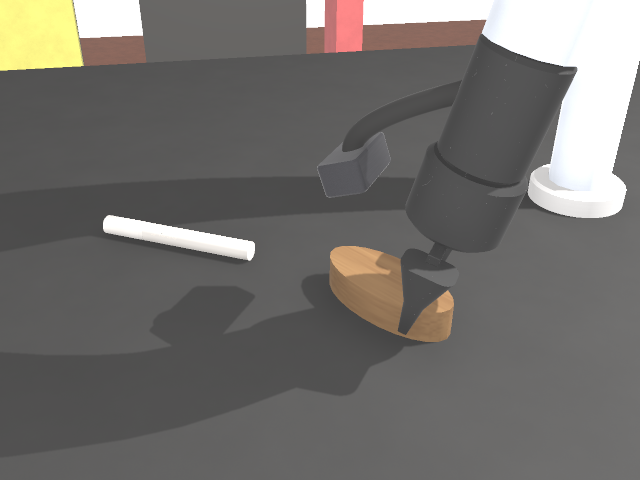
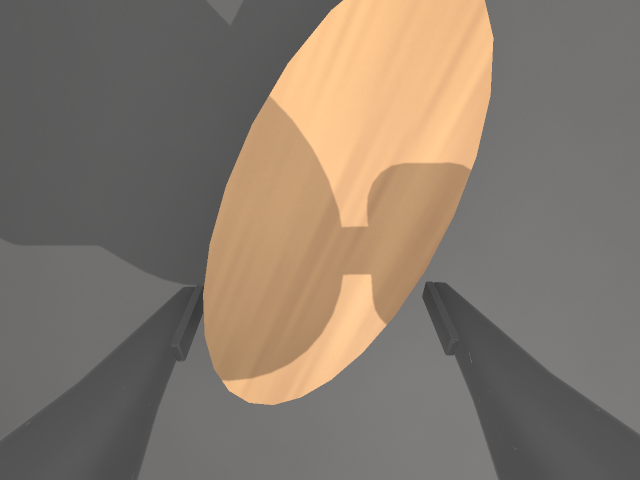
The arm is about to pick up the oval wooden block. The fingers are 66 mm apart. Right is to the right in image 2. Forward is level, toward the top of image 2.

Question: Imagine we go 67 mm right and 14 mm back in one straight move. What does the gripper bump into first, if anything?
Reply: The oval wooden block
